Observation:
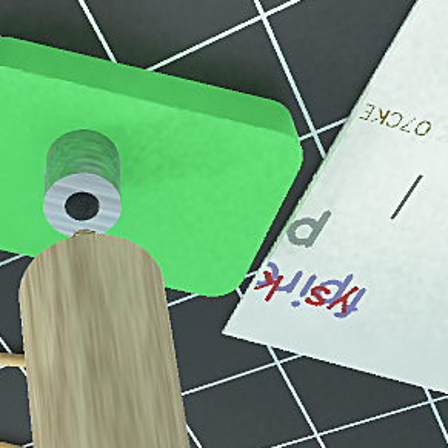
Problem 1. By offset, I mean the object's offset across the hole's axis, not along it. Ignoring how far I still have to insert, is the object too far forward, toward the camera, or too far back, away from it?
It's too far forward.
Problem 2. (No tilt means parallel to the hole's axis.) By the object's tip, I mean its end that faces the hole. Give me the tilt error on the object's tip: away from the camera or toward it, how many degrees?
Away from the camera, 1.7°
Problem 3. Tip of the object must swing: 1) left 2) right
2
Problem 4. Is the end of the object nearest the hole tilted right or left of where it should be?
left
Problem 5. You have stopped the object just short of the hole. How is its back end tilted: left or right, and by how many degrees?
Right, 4.3°
